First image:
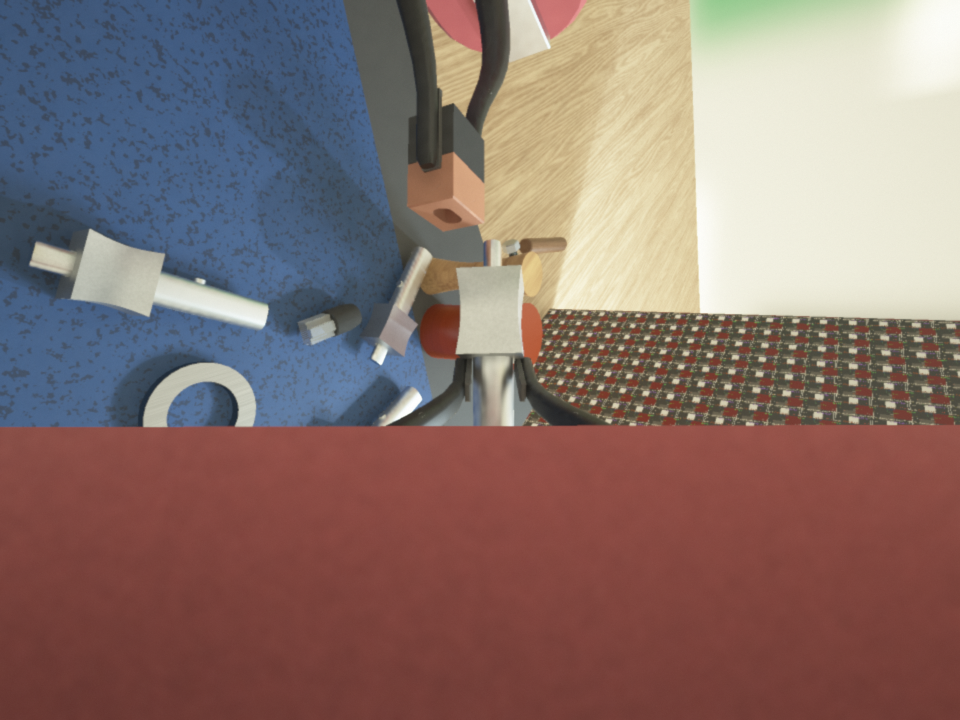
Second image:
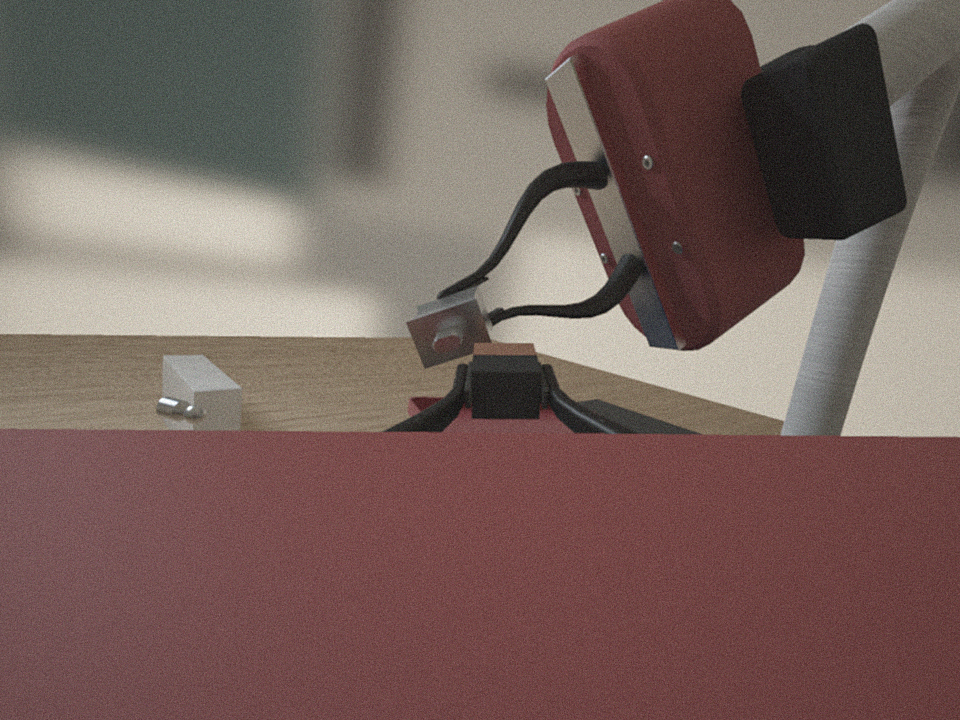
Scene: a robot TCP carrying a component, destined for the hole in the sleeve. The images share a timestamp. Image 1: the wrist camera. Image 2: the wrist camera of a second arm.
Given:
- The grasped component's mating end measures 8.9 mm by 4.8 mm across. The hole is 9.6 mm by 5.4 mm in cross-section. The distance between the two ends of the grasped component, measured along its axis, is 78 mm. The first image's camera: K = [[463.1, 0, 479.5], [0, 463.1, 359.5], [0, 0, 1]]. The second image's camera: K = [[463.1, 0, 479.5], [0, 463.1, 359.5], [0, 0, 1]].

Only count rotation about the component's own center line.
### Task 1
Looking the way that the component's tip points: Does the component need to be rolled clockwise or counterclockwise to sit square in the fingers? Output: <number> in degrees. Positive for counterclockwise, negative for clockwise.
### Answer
-7

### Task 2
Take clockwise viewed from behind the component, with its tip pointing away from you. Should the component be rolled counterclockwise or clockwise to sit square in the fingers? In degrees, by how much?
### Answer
7 degrees clockwise
